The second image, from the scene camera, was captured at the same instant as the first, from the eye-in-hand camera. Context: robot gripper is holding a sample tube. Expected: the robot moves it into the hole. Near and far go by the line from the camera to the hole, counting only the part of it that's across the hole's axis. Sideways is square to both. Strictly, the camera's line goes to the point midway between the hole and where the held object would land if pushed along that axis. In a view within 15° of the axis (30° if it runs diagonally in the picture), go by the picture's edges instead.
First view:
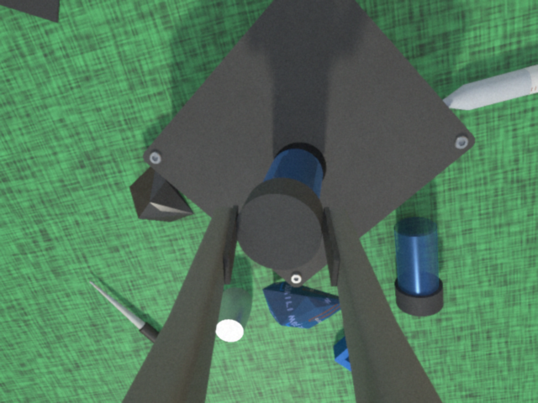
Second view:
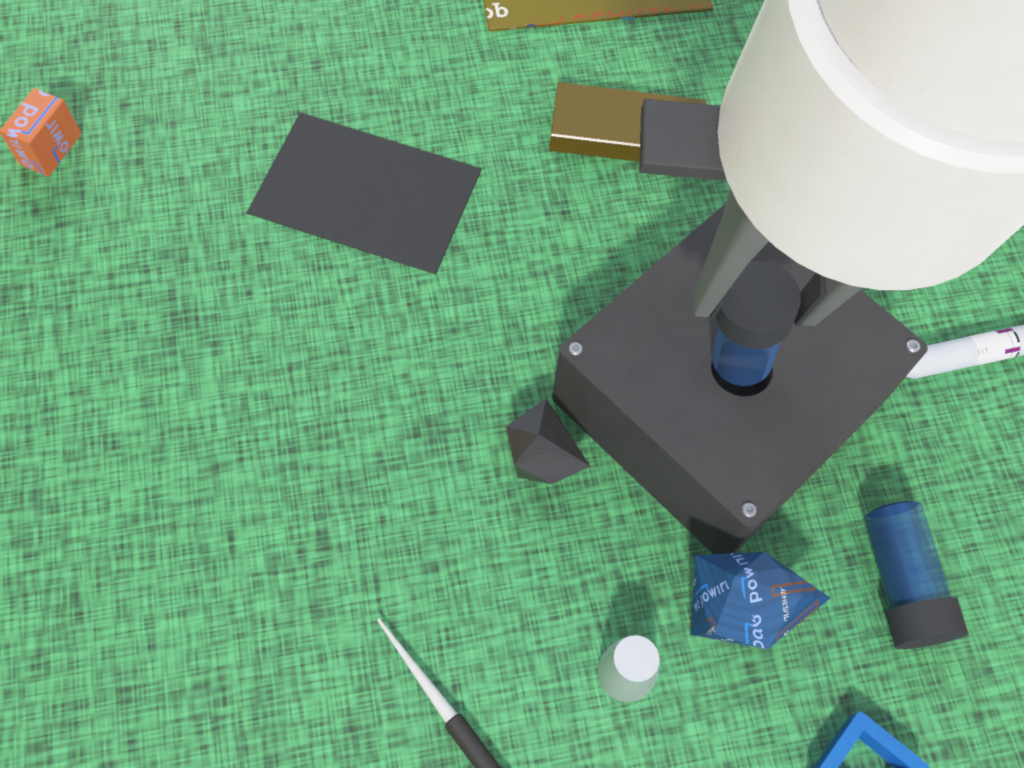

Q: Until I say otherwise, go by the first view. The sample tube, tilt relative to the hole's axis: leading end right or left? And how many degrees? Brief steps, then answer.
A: Leading end at (296, 173)
50 mm back along its center line: (279, 227)
If it were straight, that would be at (296, 223)
The difference has a component of 17.0 px left
At about 3.04 px/mm, that's 17.0 / 3.04 = 5.6 mm
Its rear end leans asin(5.6 / 50) = 6° that way, so its leading end points right
=> Right, 6°

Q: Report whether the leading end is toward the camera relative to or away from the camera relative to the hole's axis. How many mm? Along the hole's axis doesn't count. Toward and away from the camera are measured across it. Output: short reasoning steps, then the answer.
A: The first view: leading end at (296, 173), hole at (299, 168)
The second view: leading end at (742, 359), hole at (741, 367)
Let g be the gap along the axis, d the offset away from the first view's camera, and s the offset to the right in the first view
s ≈ -1.4 mm
In the first view it looks 2.2 mm out along the axis: 0.32 g + 0.95 d + 0.01 s = 2.2
In the second view it looks 3.1 mm out along the axis: 0.48 g - 0.77 d + 0.42 s = 3.1
Solving: g = 7.4 mm, d = -0.2 mm
=> Toward, 0.2 mm

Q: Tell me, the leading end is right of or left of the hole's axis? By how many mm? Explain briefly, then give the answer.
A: Leading end at (296, 173), hole at (299, 168)
Gap along the axis ≈ 7.4 mm
Pushed straight in, it lands at (296, 168)
Its miss has a component of 3.0 px left
Scale that way ≈ 2.17 px/mm
Offset = 3.0 / 2.17 = 1.4 mm
=> Left, 1.4 mm

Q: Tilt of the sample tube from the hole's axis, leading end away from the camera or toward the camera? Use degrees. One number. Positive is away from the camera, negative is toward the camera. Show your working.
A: Leading end at (296, 173)
50 mm back along its center line: (279, 227)
If it were straight, that would be at (296, 223)
The difference has a component of 4.0 px away from the camera
At about 2.72 px/mm, that's 4.0 / 2.72 = 1.5 mm
Its rear end leans asin(1.5 / 50) = 2° that way, so its leading end points toward the camera
=> -2
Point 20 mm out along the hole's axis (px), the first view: (299, 183)
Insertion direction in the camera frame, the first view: [0.06, -0.39, 0.92]
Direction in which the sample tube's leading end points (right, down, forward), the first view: [0.17, -0.42, 0.89]
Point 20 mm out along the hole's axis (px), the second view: (753, 345)
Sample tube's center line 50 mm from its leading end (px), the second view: (758, 301)
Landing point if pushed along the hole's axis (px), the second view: (738, 367)
